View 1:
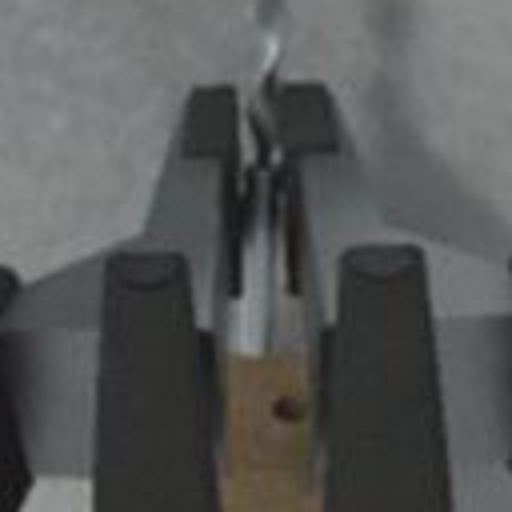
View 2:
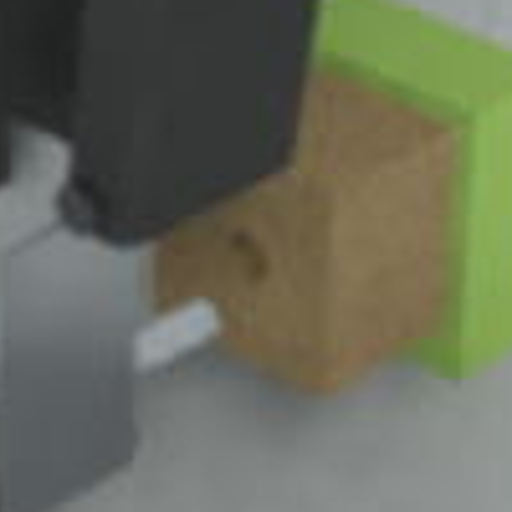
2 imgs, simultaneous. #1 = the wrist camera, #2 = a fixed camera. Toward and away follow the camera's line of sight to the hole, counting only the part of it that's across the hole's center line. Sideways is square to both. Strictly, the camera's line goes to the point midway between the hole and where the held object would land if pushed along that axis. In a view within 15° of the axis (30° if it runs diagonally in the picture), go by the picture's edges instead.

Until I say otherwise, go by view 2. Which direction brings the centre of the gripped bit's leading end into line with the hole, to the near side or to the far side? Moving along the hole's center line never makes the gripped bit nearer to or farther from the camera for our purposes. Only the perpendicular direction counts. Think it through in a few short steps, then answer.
View 2: leading end at (207, 316), hole at (247, 258)
View 1: leading end at (255, 349), hole at (291, 408)
Let g be the gap along the axis, d the offset away from view 2's camera, and s the offset downward in view 2
s ≈ 3.2 mm
In view 2 it looks 6.2 mm out along the axis: 0.78 g + 0.62 d = 6.2
In view 1 it looks -4.6 mm across the axis (right is positive): 0.73 d - 0.68 s = -4.6
Solving: g = 10.6 mm, d = -3.3 mm
Final answer: Far side
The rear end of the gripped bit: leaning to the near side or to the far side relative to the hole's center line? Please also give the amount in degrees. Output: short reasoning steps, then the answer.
If it were straight, the gripped bit would be seen about 53° from end-on
It's seen about 57° from end-on
Its rear end leans 57 - 53 = 4° to the far side, so its leading end points to the near side
Final answer: 4 degrees to the far side
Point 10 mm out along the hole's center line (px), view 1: (290, 353)
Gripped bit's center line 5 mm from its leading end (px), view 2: (169, 337)
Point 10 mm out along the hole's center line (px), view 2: (178, 295)
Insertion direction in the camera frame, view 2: [0.59, -0.33, 0.74]
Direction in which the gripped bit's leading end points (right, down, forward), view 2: [0.65, -0.34, 0.68]
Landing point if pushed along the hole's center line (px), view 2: (280, 275)
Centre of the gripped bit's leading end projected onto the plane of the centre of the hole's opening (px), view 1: (257, 408)
